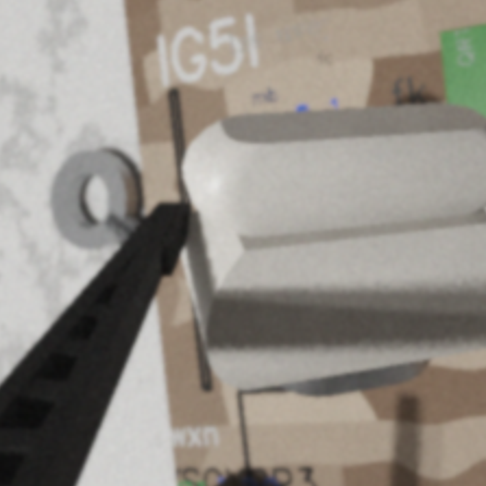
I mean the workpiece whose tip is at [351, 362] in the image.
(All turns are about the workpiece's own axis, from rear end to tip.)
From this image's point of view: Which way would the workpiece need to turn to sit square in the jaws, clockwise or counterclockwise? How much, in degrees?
clockwise, 17°
